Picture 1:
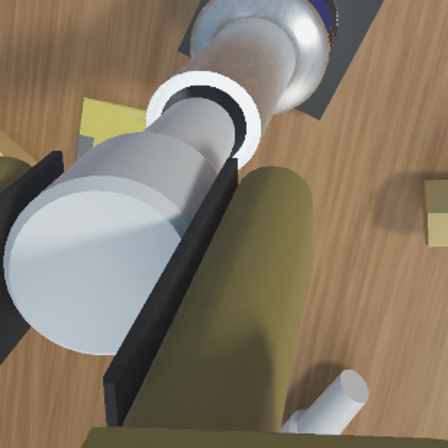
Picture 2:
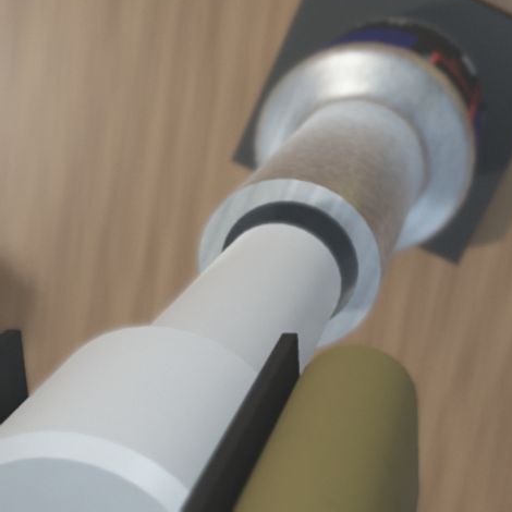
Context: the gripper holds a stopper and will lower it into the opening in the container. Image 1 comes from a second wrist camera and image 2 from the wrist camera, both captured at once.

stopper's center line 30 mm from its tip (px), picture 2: [135, 484]
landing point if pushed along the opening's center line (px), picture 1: [202, 125]
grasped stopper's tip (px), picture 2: [282, 278]
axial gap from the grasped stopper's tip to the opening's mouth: 3 mm
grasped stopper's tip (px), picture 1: [196, 134]
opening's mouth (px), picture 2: [289, 266]
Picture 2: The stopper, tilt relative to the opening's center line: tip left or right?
right
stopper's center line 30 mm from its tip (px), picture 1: [129, 231]
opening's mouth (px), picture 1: [203, 125]
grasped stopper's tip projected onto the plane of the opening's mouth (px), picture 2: [290, 266]
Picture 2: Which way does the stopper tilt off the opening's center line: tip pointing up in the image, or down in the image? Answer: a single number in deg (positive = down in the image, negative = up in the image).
-4
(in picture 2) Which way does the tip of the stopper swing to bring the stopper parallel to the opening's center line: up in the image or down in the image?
down
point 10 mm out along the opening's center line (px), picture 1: [182, 153]
